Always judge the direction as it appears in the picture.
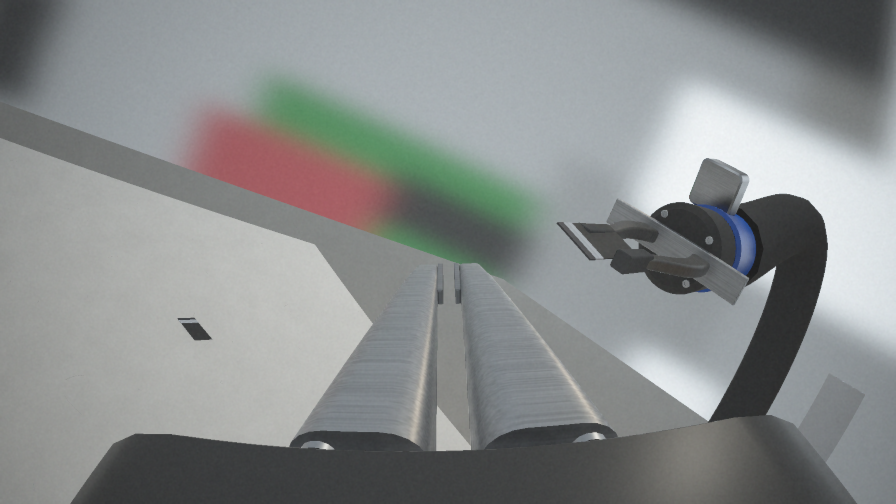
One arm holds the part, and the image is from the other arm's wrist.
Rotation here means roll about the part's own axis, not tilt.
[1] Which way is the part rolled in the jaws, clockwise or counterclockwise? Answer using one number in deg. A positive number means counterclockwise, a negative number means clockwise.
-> -13.0
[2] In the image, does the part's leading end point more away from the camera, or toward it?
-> Toward
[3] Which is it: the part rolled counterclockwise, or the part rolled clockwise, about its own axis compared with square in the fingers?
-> Clockwise
